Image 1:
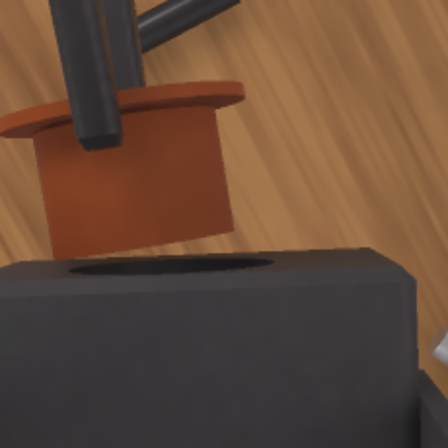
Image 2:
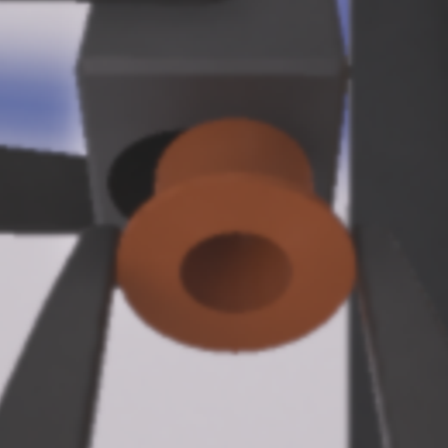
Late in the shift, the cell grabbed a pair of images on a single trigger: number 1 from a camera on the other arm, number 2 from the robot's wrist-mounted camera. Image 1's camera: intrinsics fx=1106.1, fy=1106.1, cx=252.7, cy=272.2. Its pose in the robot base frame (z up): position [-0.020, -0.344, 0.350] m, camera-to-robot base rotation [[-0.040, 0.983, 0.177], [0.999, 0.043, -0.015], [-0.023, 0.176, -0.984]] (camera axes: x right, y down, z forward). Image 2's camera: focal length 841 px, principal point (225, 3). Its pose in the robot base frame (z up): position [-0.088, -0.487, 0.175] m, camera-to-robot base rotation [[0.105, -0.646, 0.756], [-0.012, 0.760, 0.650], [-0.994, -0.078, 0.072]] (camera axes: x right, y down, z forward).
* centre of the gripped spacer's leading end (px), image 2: (234, 181)
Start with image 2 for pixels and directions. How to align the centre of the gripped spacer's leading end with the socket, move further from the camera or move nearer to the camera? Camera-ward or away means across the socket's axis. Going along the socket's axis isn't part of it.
further
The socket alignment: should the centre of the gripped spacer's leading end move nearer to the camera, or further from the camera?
further
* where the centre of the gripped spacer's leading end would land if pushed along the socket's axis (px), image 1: (145, 262)
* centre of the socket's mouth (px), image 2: (187, 187)
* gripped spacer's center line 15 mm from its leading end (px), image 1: (128, 148)
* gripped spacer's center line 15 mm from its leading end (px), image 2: (235, 242)
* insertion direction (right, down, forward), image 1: [0.04, 1.00, 0.08]
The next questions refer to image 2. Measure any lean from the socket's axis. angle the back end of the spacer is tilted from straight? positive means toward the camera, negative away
+7°
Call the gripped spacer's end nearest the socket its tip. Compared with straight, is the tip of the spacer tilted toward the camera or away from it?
The tip is tilted 7° away from the camera.
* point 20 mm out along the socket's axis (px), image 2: (182, 278)
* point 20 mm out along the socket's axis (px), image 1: (166, 128)
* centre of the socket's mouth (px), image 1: (172, 265)
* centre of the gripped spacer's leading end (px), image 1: (144, 245)
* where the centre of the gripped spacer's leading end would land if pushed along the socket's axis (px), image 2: (234, 170)
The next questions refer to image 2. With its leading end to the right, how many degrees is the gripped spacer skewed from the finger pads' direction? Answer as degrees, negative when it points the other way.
0
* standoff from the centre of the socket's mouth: 2.7 mm
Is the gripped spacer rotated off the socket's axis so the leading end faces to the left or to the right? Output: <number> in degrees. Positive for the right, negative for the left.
0
